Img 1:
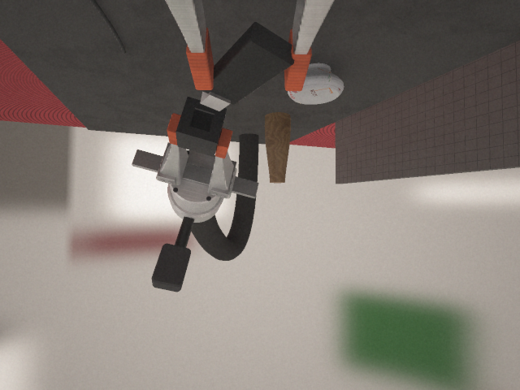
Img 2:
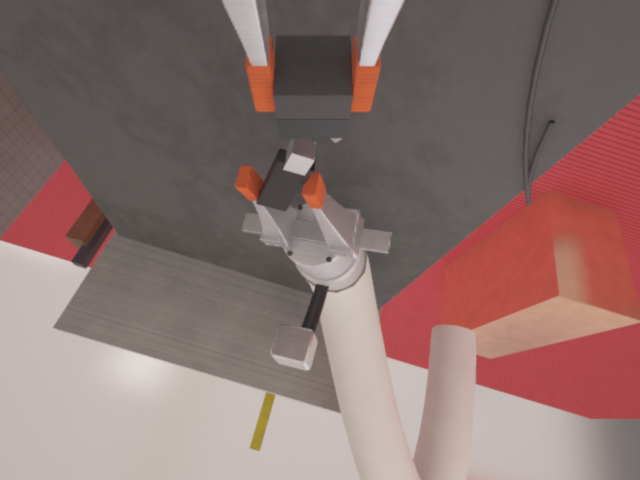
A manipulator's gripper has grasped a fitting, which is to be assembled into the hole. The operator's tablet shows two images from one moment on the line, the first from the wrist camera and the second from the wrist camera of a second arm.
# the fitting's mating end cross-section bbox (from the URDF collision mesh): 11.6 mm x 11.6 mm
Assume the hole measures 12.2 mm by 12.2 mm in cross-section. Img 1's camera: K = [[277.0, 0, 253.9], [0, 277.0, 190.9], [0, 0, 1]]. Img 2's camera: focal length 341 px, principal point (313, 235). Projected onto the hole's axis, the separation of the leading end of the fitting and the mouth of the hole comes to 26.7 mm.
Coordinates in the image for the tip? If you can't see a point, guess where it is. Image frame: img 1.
(211, 98)
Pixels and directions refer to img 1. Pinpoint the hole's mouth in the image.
(202, 119)
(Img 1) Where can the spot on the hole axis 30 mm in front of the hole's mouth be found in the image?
(203, 92)
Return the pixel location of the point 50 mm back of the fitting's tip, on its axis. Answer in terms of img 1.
(261, 55)
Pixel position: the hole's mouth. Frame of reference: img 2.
(313, 111)
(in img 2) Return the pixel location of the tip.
(304, 147)
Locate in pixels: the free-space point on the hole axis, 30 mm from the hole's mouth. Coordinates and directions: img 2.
(313, 152)
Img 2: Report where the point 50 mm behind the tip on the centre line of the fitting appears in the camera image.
(276, 196)
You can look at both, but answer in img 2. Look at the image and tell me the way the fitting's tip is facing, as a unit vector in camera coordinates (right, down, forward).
[0.36, -0.37, -0.86]
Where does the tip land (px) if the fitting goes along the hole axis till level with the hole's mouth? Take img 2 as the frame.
(302, 110)
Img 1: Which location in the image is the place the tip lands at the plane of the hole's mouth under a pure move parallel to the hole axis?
(208, 121)
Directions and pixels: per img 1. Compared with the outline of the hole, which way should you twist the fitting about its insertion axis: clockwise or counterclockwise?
Twist it clockwise.
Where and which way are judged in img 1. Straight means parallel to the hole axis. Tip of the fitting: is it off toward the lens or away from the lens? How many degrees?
Away from the lens, 8°
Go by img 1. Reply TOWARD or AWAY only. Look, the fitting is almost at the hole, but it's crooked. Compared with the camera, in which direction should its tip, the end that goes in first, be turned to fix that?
TOWARD
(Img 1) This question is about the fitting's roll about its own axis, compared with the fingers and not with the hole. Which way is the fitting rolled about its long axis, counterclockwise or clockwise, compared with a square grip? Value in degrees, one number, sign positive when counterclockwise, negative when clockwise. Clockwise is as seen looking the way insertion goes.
-11
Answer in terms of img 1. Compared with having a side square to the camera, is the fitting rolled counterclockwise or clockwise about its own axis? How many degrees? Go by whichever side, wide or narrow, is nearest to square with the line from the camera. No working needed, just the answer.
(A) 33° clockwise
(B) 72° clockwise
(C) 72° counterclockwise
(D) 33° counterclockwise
D
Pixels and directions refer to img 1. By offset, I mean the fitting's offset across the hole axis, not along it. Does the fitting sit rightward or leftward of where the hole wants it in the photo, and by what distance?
Rightward, 4 mm
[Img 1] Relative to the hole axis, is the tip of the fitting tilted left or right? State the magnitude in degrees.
left, 20°
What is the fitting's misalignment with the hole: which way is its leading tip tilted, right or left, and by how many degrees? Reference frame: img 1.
Left, 20 degrees
